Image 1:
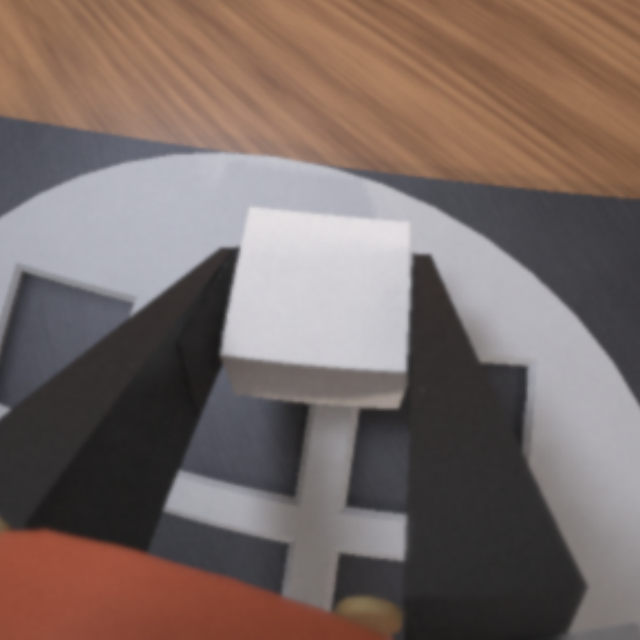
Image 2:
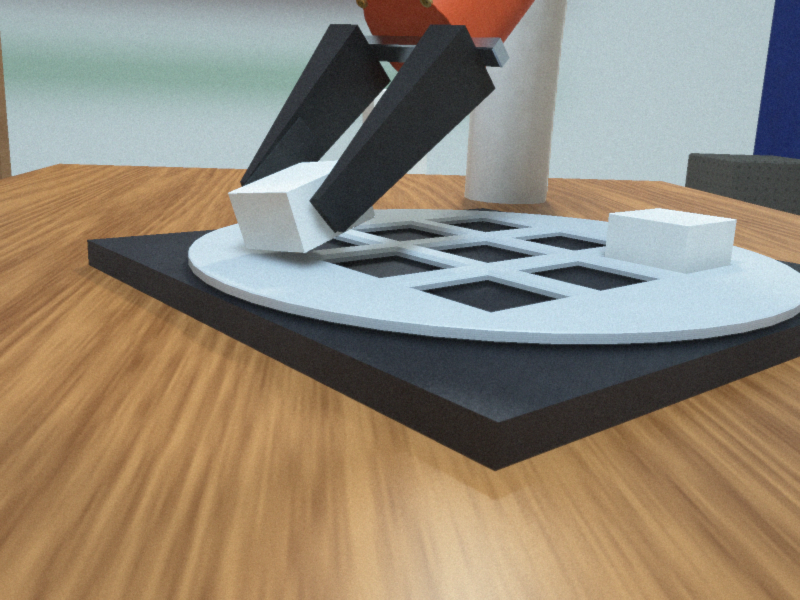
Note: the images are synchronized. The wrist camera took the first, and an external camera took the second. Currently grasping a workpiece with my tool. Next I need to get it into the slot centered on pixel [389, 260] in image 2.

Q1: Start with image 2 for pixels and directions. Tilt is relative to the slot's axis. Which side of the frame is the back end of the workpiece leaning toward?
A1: Left
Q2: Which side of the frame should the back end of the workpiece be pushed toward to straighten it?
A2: Right
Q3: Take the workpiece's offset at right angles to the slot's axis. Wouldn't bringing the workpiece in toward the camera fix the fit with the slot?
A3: Yes
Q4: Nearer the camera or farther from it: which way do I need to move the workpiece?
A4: Nearer the camera.
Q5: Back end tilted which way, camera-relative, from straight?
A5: Toward the camera.
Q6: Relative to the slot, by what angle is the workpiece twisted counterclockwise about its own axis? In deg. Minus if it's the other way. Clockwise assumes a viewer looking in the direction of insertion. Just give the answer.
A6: +6
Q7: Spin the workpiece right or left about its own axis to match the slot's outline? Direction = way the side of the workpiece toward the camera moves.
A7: Left
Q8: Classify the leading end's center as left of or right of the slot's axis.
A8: Left
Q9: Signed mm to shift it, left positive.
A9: -29 mm
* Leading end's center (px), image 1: (321, 332)
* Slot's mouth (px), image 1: (226, 403)
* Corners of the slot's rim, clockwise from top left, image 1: (170, 310), (319, 340), (294, 499), (138, 459)
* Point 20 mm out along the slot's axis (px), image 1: (199, 397)
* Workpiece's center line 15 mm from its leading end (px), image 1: (322, 301)
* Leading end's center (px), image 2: (310, 233)
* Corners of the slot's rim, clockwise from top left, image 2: (314, 256), (396, 247), (465, 265), (380, 276)
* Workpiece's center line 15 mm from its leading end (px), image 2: (299, 194)
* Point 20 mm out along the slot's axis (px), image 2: (391, 206)
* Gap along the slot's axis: 9 mm
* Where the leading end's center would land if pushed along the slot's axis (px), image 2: (310, 256)
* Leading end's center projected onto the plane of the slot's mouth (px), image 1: (325, 338)
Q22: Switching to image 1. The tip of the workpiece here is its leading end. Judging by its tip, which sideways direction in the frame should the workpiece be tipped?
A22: Right
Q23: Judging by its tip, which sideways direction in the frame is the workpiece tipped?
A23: Left
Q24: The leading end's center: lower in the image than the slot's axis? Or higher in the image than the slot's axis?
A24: Higher
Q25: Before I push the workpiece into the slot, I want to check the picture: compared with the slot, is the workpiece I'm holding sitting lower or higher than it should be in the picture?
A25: higher
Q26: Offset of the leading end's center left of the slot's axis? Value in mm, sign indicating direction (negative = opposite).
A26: -23
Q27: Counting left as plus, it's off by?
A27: -23 mm
